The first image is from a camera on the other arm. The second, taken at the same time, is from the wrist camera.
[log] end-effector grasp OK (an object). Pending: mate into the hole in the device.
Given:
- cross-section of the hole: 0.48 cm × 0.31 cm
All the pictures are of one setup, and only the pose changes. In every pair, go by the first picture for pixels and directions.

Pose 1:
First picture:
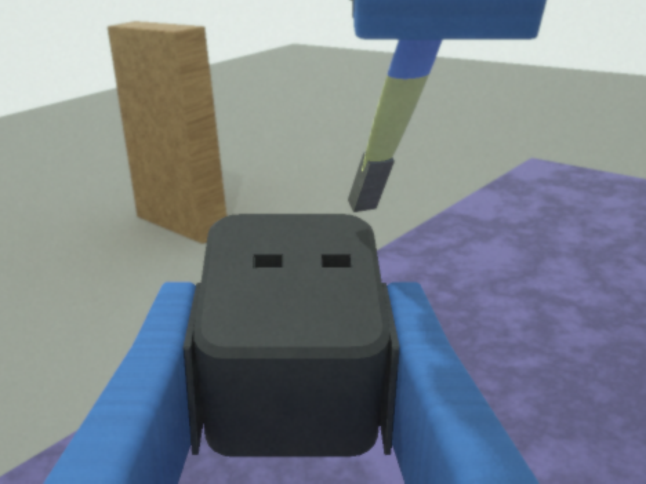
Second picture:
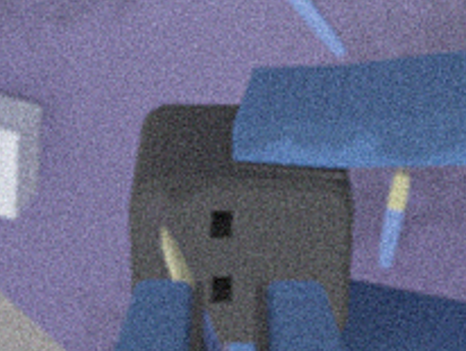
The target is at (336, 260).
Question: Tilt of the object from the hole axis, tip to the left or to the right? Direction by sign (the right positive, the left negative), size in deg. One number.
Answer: -10

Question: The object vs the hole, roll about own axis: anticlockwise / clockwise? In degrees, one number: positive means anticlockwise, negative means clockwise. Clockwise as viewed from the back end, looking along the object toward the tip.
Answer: 19

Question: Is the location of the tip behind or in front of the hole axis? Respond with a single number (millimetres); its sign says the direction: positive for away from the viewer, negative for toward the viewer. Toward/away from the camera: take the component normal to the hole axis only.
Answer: 9.4
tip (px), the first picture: (361, 205)
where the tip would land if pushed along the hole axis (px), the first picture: (360, 226)

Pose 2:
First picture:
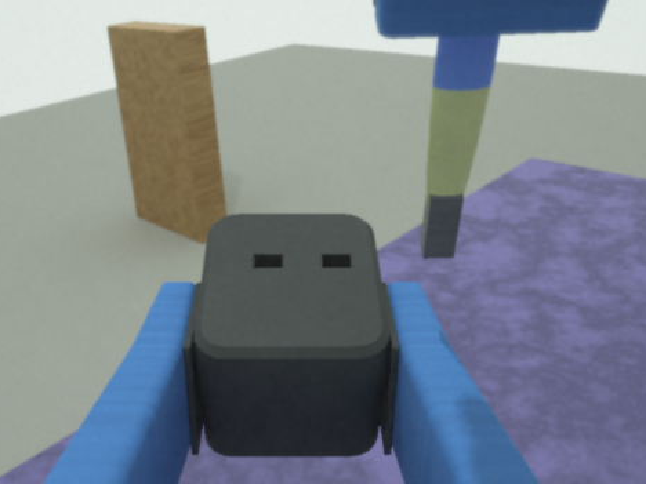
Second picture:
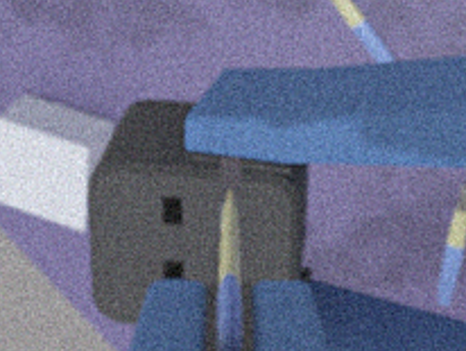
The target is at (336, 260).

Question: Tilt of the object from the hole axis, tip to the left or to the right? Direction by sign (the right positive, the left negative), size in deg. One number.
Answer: 1

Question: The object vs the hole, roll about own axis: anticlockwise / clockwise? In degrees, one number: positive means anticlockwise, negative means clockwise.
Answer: 0

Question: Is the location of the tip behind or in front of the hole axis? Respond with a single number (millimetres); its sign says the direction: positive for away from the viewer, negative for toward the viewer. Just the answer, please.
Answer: -7.8
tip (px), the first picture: (436, 251)
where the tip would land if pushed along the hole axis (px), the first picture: (428, 305)

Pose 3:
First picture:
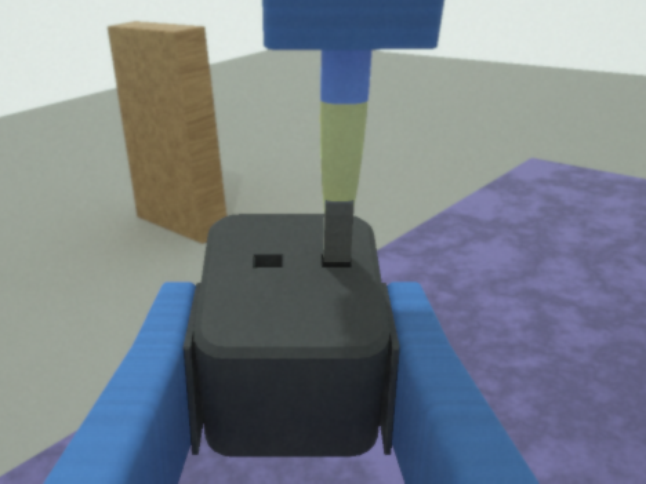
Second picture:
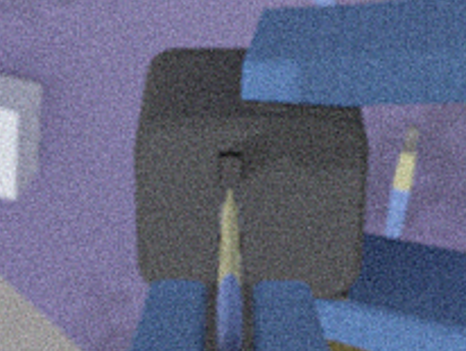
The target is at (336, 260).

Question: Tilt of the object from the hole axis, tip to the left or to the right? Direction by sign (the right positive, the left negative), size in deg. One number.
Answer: 0

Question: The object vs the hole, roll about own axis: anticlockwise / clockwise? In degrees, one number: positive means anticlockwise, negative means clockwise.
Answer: 0

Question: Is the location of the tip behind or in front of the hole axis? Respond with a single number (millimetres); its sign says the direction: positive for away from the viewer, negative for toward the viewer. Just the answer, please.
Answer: 0.0
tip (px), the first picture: (336, 256)
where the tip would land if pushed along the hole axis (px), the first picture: (336, 260)
